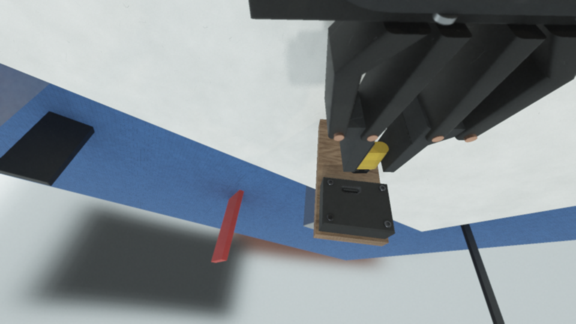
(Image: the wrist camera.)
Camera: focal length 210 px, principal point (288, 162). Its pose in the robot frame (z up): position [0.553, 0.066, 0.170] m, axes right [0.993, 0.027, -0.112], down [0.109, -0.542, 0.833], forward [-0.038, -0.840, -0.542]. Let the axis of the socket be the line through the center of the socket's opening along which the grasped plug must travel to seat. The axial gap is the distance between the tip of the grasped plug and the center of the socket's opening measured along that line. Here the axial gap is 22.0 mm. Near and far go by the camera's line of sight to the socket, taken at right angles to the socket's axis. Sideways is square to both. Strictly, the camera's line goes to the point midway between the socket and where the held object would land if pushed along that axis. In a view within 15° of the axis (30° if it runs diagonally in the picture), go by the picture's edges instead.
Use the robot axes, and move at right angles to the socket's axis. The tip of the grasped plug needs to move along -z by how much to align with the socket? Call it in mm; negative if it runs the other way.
-4
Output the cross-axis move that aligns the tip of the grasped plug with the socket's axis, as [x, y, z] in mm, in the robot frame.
[-0.2, 0.0, 4.5]
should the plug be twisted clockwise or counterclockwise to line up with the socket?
clockwise
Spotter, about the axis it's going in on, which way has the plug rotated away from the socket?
Counterclockwise
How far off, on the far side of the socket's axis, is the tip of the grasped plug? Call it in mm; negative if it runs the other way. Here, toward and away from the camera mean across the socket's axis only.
4
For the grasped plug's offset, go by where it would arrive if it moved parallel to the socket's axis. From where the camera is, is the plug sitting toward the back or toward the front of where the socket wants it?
back
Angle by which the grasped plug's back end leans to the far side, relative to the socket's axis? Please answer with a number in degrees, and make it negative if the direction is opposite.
0
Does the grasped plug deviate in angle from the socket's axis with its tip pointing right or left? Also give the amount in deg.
0 degrees
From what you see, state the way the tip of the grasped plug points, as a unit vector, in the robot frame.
[0.00, -1.00, 0.00]
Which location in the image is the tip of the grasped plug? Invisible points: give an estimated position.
(359, 170)
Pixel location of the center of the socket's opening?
(350, 189)
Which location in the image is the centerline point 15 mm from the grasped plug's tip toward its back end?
(366, 159)
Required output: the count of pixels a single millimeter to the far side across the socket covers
1.1
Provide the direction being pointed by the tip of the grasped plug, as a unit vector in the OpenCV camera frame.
[-0.03, 0.54, 0.84]
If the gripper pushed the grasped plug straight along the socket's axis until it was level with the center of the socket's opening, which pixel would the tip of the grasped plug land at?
(350, 184)
